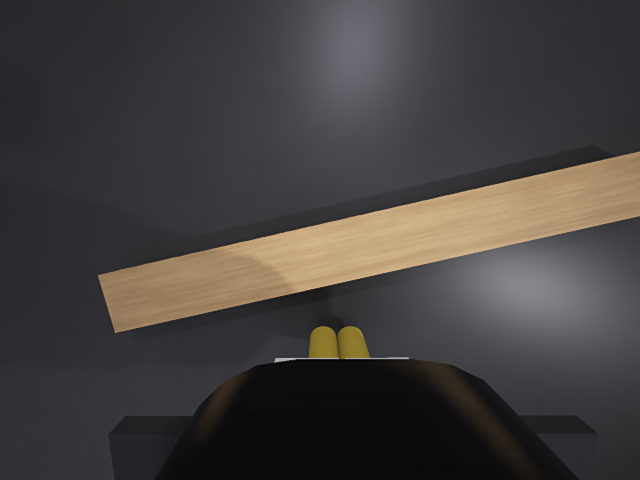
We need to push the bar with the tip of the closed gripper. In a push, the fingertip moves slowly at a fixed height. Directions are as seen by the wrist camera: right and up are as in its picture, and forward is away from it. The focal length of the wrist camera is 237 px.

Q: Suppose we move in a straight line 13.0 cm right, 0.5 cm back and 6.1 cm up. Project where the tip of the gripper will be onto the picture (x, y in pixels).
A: [620, 208]

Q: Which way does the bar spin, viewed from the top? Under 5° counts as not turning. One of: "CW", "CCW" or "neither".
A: neither
